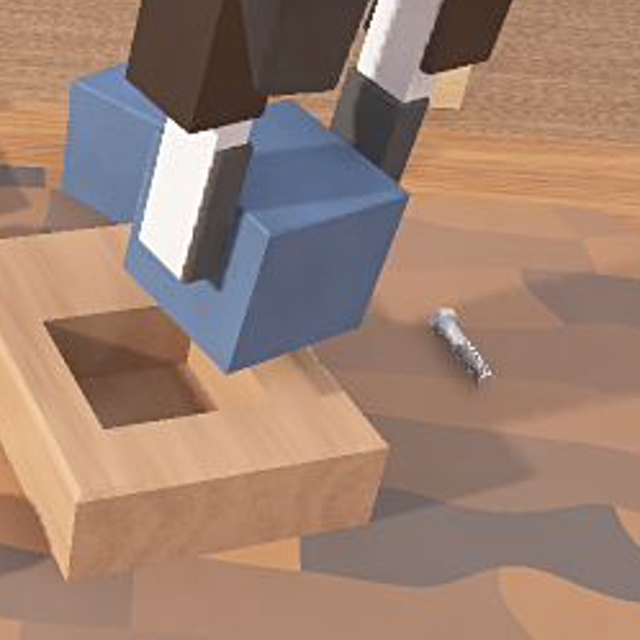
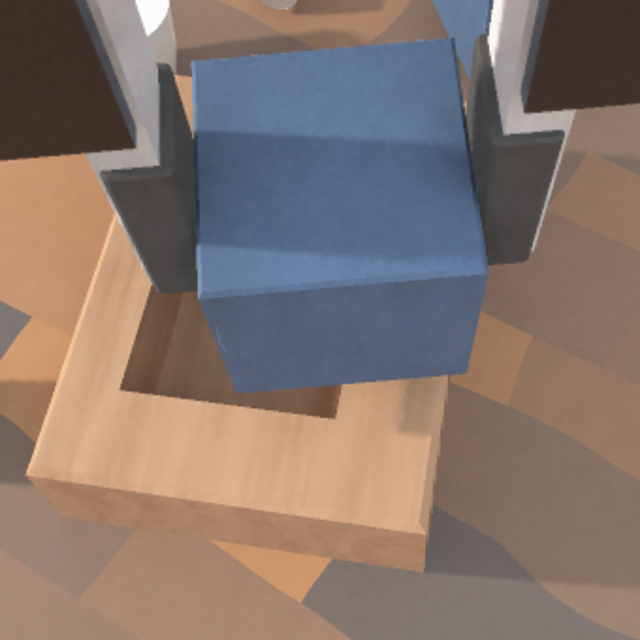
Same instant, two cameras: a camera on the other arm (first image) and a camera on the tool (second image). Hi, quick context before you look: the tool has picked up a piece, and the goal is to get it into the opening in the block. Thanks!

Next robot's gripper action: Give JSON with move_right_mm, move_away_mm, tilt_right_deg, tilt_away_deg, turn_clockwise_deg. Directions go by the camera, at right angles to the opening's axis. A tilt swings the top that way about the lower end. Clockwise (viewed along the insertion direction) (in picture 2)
{"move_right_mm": -18.8, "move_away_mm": 7.2, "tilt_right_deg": 0, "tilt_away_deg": 7, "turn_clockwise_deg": 14}
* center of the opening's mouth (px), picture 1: (153, 360)
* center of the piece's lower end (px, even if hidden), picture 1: (239, 299)
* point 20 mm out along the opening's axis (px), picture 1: (164, 292)
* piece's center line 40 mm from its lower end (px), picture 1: (280, 163)
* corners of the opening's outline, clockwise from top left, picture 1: (41, 321), (198, 299), (273, 402), (103, 429)
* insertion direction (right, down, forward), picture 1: [-0.06, 0.84, 0.54]
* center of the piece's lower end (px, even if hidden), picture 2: (342, 282)
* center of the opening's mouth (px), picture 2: (249, 310)
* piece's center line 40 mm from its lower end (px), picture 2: (332, 161)
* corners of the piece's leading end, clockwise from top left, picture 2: (232, 198), (437, 180), (462, 371), (240, 391)
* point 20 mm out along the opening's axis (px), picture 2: (234, 253)
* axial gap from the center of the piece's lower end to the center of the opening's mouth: 15 mm
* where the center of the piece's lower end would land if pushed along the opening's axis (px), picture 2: (346, 324)
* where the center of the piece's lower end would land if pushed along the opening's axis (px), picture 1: (229, 350)
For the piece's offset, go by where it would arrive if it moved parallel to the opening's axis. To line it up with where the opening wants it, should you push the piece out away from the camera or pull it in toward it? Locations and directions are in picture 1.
Pull in
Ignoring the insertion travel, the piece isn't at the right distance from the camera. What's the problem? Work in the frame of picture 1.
It's too far from the camera.
